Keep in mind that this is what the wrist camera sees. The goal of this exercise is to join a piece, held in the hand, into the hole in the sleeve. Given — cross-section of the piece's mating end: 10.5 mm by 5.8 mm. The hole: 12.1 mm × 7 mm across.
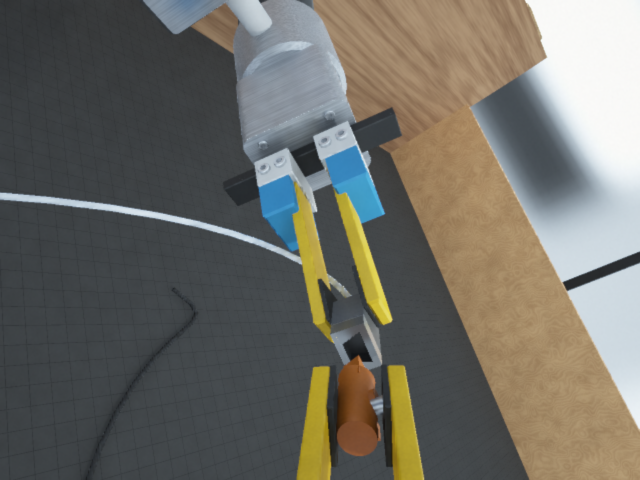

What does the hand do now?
It's lined up and straight, so push it straight in.

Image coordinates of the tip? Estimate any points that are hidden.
(356, 371)

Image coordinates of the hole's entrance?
(356, 350)

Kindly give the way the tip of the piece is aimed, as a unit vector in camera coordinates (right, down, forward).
[0.07, -0.33, 0.94]

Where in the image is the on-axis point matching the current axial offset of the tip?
(356, 371)

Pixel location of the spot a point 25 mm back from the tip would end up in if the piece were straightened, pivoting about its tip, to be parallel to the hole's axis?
(356, 429)

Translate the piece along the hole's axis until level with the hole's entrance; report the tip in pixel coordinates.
(356, 350)
